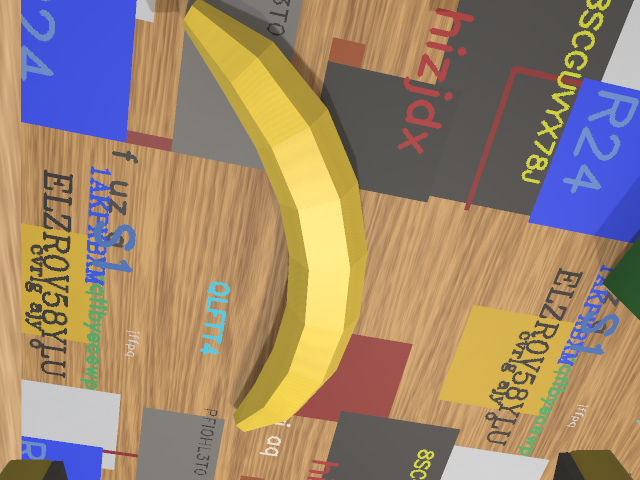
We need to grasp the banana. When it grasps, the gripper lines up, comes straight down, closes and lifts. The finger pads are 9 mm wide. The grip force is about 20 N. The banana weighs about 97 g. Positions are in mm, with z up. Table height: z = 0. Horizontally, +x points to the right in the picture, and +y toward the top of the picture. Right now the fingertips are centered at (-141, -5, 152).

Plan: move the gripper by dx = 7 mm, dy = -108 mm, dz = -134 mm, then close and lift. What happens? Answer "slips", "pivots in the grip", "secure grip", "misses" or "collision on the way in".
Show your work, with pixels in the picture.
Open fingertips: (240, 420) and (412, 417)
Their height above the table: 18 mm
Way in: clear.
The fingers overlap it by 4 mm from their tips.
They meet a corner or a slope.
That's too steep for friction to hold.
Answer: slips
